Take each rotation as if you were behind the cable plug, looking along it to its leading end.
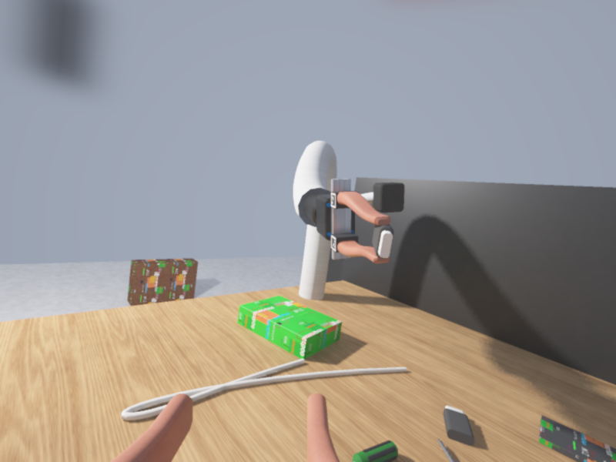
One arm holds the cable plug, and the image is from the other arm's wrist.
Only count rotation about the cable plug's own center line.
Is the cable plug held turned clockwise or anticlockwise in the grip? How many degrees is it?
9° anticlockwise
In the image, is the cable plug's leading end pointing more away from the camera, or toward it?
Toward
